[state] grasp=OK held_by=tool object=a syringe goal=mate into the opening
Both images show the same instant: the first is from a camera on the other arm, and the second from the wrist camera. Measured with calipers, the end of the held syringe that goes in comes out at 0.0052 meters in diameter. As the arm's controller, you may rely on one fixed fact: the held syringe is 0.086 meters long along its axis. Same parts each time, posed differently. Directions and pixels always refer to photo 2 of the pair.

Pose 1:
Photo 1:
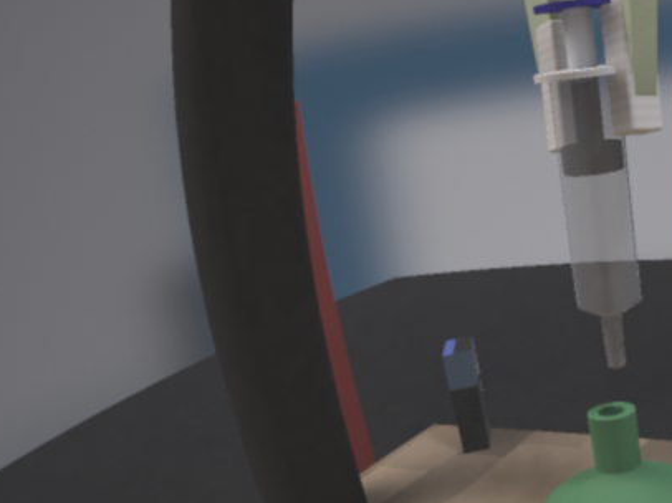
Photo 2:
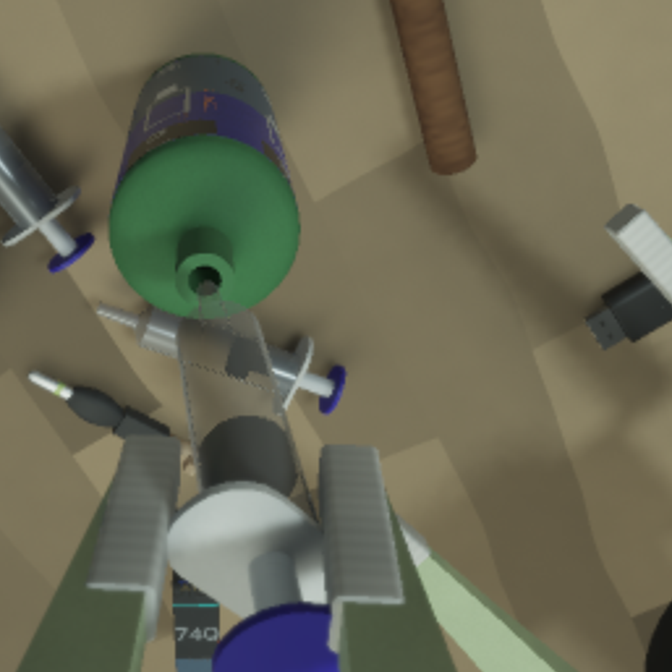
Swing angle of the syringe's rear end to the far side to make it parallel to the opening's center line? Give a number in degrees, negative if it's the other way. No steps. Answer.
-4.2
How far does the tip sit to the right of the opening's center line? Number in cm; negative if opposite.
0.06
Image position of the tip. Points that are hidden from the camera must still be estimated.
(207, 291)
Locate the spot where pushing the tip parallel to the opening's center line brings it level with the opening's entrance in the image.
(207, 266)

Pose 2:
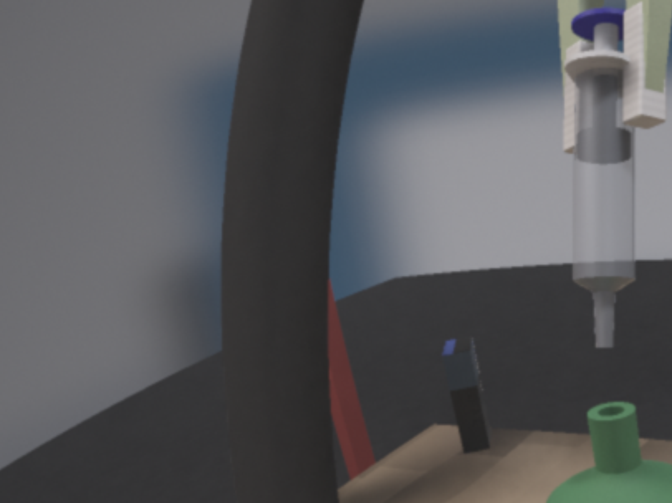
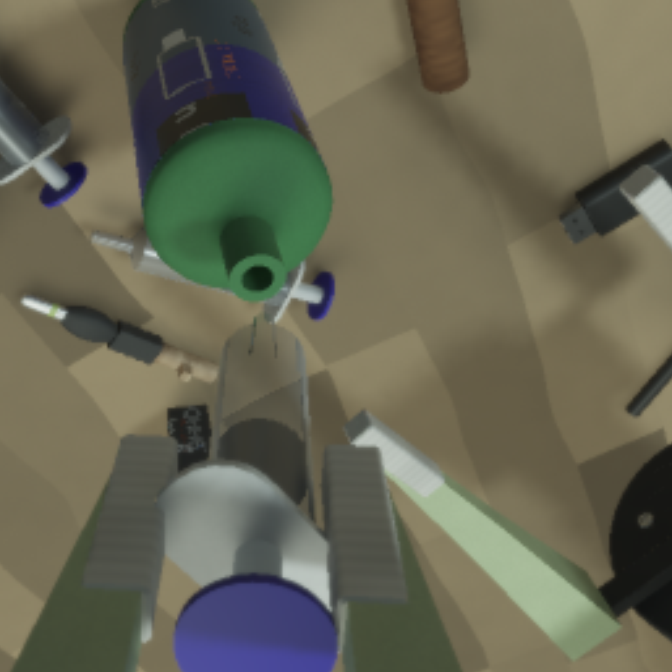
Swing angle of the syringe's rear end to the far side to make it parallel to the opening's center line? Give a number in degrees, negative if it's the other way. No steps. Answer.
17.3
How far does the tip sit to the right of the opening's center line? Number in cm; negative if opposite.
-0.10
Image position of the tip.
(263, 322)
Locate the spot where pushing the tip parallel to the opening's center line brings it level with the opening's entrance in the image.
(250, 273)

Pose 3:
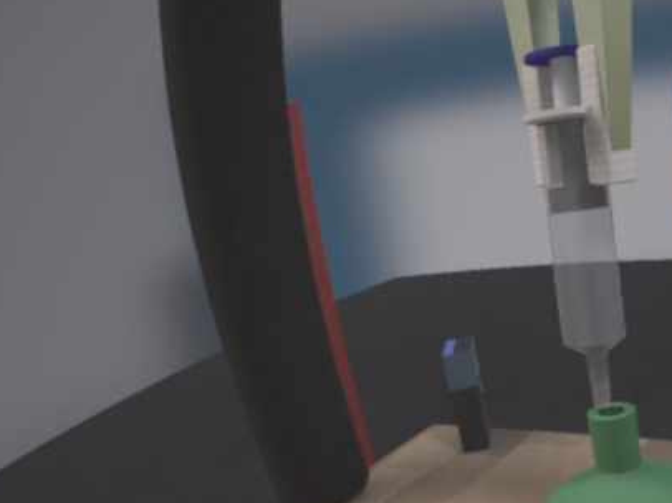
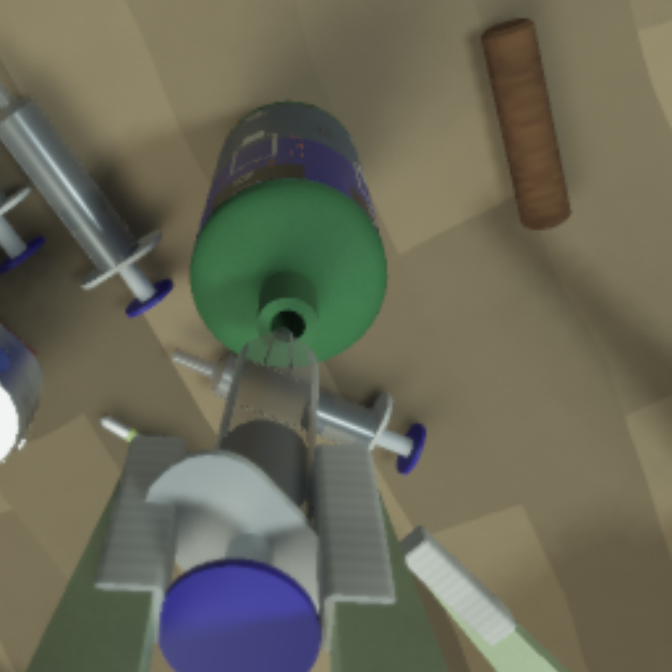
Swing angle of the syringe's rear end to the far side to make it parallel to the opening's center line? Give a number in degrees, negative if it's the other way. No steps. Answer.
2.4
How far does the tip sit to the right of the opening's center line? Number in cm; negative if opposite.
-0.11
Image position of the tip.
(282, 337)
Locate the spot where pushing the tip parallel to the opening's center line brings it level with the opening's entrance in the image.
(282, 333)

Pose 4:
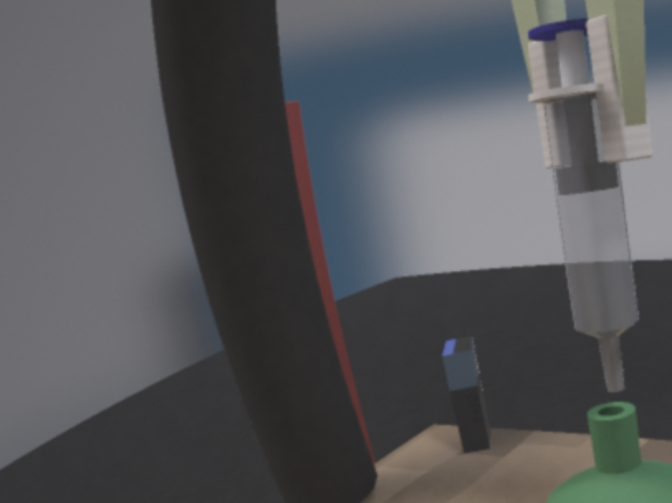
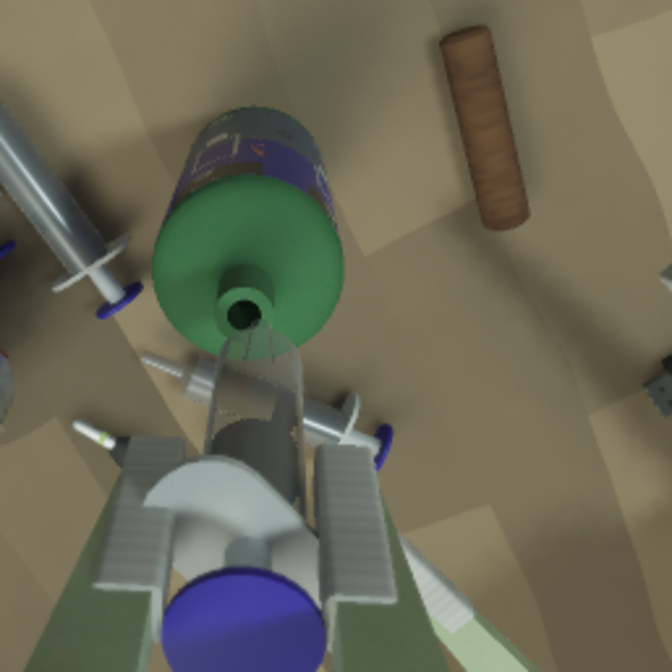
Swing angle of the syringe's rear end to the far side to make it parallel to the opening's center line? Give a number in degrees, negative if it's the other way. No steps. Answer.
-0.6
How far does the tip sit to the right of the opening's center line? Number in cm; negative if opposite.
0.34
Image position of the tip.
(260, 328)
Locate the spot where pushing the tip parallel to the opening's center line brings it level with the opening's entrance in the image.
(261, 316)

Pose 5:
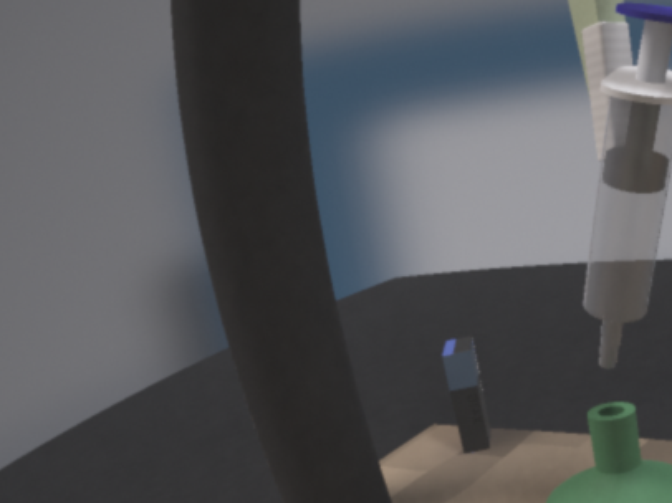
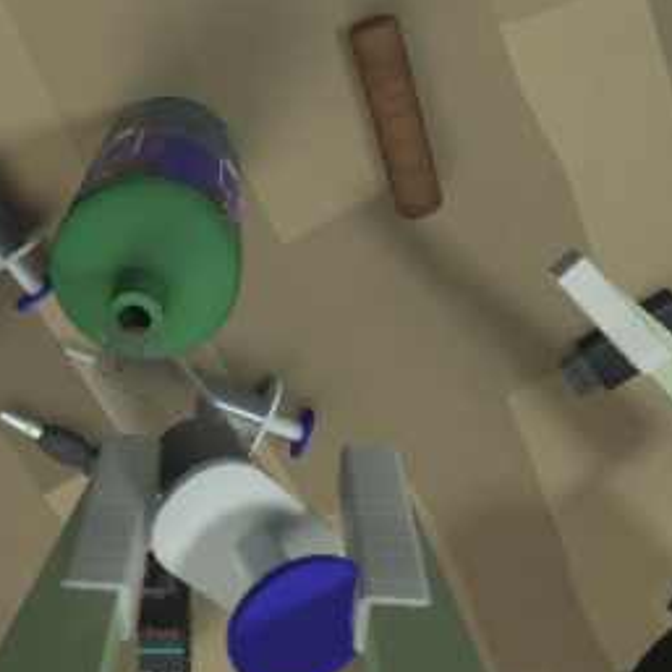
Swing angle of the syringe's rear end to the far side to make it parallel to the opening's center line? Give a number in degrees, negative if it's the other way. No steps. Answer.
6.7
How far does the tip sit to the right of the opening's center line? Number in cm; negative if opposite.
-0.39
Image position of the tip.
(110, 330)
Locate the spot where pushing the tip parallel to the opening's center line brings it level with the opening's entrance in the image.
(117, 307)
